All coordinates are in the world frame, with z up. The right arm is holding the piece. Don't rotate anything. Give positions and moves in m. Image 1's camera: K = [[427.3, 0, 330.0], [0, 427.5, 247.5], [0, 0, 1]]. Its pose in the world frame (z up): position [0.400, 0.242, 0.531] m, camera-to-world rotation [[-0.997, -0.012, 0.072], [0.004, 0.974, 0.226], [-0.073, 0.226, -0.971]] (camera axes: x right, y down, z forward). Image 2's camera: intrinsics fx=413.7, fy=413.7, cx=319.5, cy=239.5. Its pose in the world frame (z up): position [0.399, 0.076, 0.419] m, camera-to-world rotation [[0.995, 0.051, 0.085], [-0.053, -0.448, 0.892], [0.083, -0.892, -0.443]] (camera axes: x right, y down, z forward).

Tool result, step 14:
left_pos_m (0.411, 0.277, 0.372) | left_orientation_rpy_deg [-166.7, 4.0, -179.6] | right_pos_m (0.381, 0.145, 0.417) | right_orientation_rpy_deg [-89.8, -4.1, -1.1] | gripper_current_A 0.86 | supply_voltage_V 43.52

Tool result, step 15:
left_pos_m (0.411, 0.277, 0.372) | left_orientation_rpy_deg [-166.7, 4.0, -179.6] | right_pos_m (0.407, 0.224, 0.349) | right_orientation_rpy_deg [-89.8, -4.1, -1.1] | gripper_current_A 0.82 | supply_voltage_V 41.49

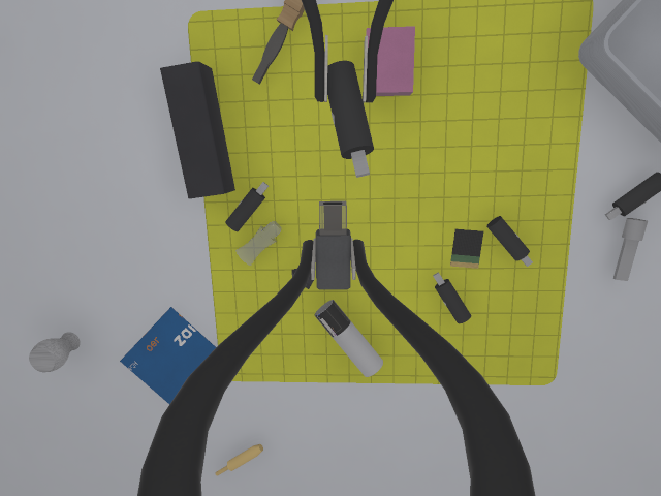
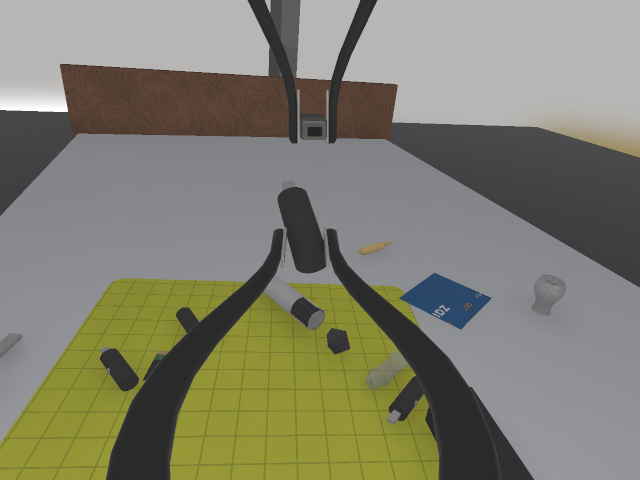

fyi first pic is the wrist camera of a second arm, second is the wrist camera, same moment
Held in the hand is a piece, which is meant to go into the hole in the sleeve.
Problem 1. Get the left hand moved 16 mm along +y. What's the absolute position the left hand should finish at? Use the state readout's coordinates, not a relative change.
(0.411, 0.293, 0.372)
